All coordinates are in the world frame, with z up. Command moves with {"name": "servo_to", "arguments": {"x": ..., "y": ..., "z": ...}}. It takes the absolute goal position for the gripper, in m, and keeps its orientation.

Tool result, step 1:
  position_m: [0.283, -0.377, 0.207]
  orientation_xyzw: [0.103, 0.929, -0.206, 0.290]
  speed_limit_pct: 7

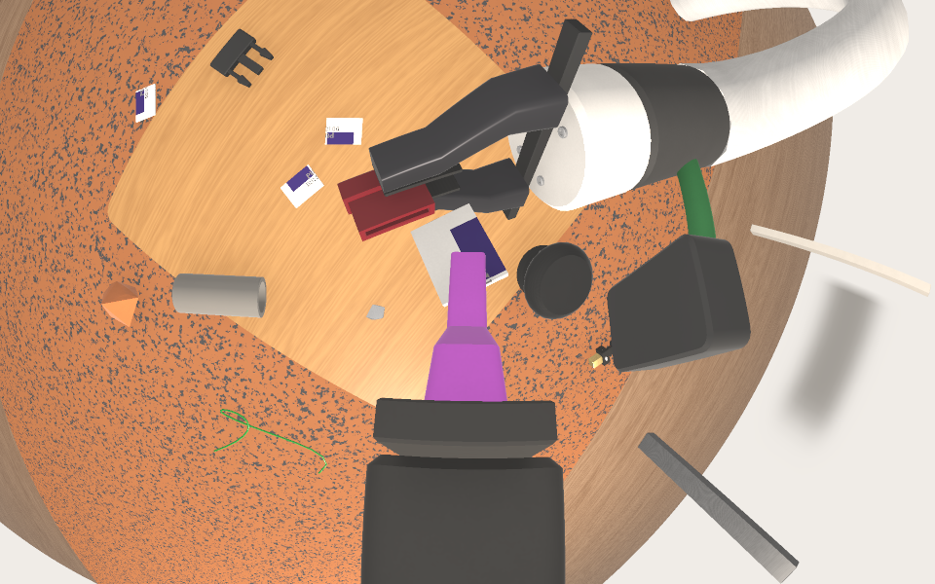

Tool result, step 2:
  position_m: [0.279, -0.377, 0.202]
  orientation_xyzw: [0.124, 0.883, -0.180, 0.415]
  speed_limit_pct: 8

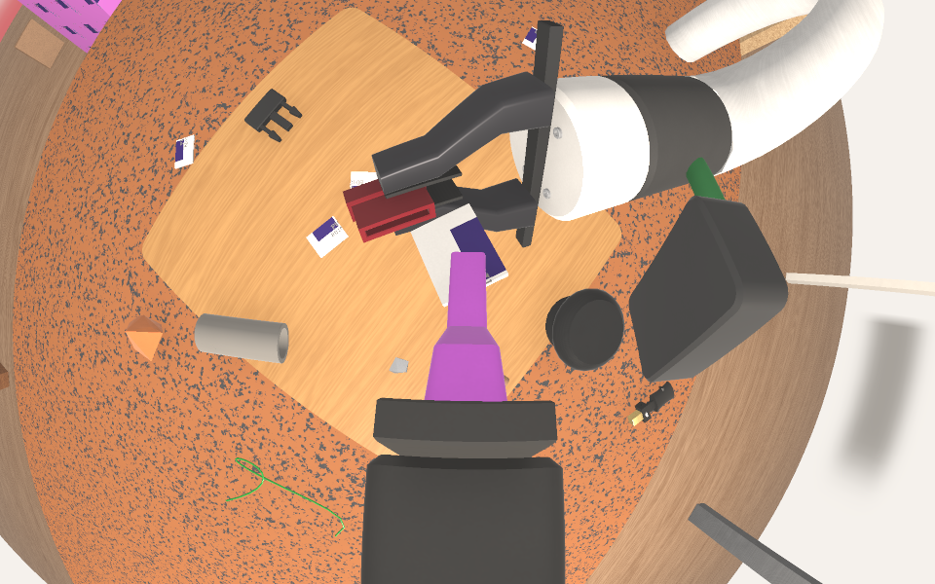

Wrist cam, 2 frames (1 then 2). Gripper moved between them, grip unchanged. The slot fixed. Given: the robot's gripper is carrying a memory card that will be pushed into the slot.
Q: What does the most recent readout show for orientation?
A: [0.124, 0.883, -0.180, 0.415]
